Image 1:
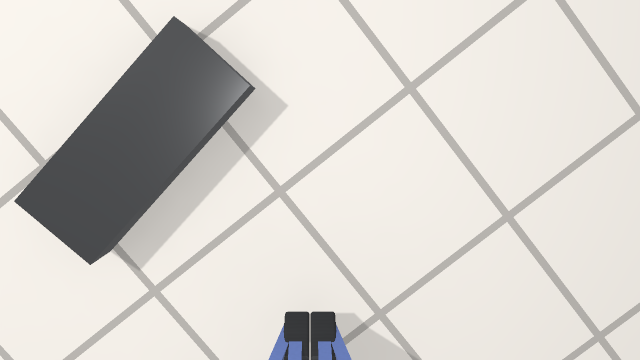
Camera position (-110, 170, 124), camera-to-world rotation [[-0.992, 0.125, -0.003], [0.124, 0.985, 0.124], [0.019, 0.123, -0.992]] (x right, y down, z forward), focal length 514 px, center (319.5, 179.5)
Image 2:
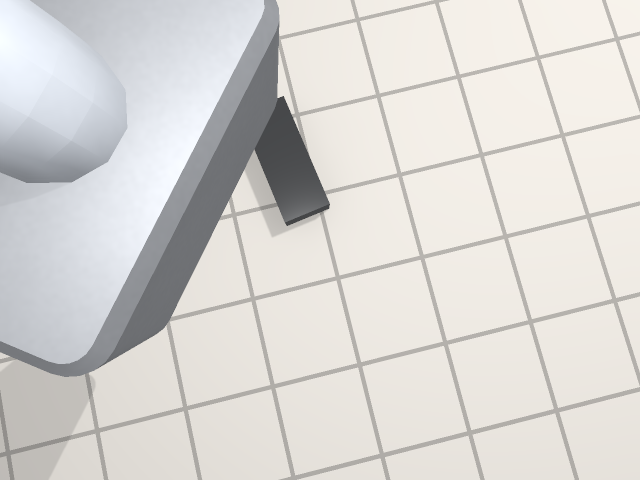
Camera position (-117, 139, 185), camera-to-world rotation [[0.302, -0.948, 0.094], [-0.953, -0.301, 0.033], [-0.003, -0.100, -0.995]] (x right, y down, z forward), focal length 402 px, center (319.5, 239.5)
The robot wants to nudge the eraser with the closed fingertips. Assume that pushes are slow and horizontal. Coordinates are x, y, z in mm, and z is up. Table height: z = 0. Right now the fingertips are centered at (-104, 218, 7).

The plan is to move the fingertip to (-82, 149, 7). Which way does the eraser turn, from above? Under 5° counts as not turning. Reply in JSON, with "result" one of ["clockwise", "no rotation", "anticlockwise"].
{"result": "anticlockwise"}

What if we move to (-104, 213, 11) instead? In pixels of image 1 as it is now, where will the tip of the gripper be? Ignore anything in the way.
(307, 307)
